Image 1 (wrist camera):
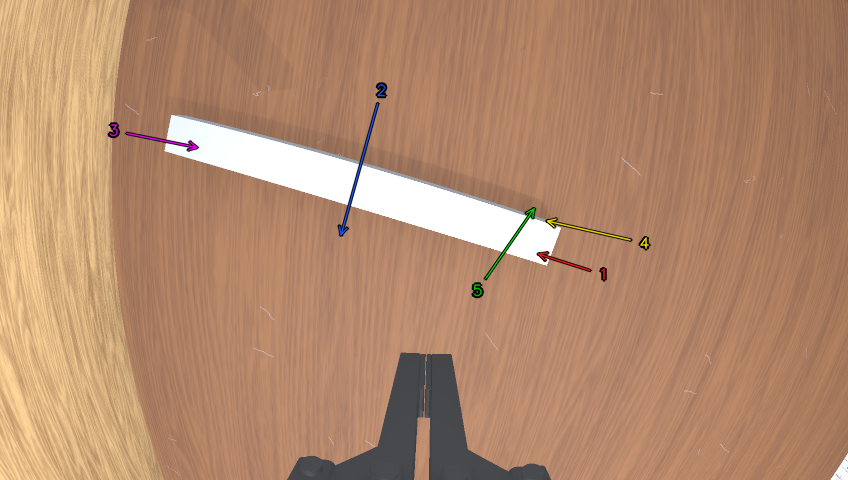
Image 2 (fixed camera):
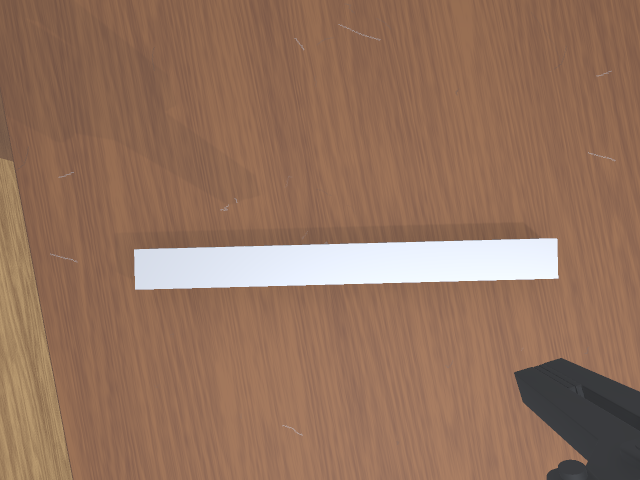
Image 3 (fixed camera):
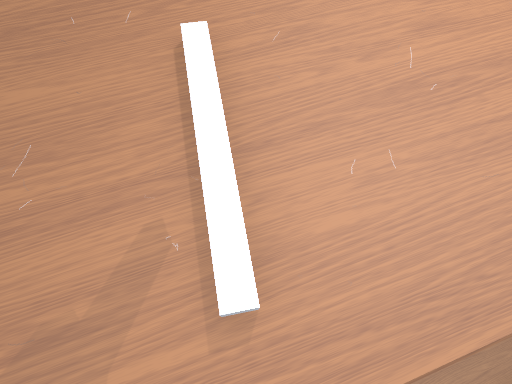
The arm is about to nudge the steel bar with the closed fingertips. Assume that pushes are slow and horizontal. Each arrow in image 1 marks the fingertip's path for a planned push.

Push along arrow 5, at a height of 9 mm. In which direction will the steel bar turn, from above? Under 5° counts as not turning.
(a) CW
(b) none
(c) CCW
c
